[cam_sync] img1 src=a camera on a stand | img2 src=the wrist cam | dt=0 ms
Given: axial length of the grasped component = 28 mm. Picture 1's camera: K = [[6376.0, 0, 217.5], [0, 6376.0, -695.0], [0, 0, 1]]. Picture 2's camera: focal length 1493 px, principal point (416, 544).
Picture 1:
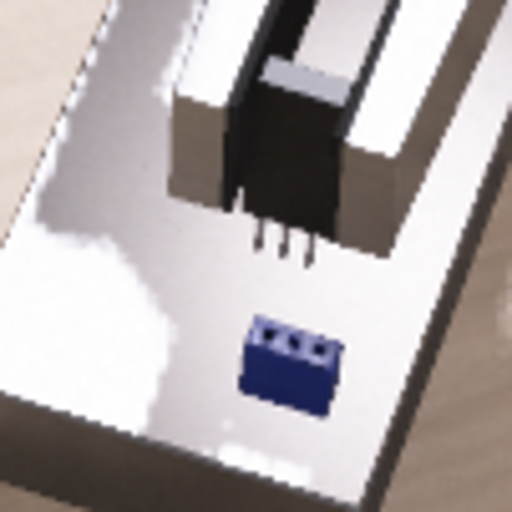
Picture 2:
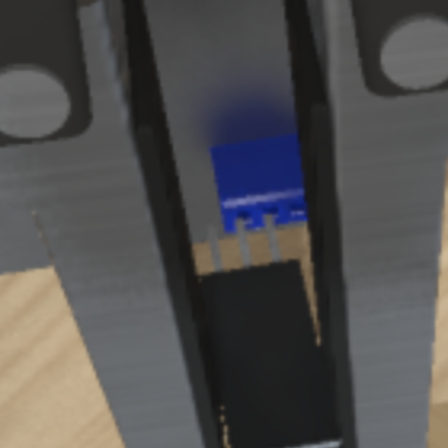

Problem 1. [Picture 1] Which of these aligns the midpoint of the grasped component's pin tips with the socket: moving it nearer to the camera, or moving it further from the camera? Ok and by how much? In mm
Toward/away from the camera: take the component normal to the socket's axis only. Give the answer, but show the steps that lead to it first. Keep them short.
Picture 1: tip at (283, 257), socket at (294, 342)
Picture 2: tip at (239, 222), socket at (270, 213)
Let g be the gap along the axis, d the offset away from picture 1's camera, and s the offset to the right in picture 1
s ≈ -2.2 mm
In picture 1 it looks 7.7 mm out along the axis: 0.57 g + 0.82 d = 7.7
In picture 2 it looks 0.2 mm out along the axis: 0.68 g - 0.73 d - 0.1 s = 0.2
Solving: g = 5.8 mm, d = 5.4 mm
Final answer: 5.4 mm nearer

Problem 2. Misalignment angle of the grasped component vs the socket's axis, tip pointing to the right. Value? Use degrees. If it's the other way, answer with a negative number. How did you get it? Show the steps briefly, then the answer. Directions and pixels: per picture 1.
Tip at (283, 257)
20 mm back along its center line: (299, 131)
If it were straight, that would be at (299, 131)
The difference has a component of 0.0 px to the left
At about 10.78 px/mm, that's 0.0 / 10.78 = 0.0 mm
Its tail end leans asin(0.0 / 20) = 0° that way
Final answer: 0

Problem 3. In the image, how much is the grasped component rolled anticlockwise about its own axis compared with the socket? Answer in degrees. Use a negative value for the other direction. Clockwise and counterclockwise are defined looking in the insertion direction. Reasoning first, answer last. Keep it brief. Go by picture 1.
Across its tip, its midline runs from (253, 247) to (312, 266)
Matched to the socket, that would run from (253, 247) to (312, 266)
So it's rolled about 0°
Final answer: 0
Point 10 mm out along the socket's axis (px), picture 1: (302, 281)
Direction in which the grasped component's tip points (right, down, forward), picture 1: [-0.07, 0.69, 0.72]
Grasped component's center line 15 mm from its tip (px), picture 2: (264, 346)
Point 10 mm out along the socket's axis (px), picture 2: (287, 289)
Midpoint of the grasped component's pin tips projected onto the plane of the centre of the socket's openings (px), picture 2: (230, 178)
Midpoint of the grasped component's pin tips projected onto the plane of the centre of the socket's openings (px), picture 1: (278, 292)
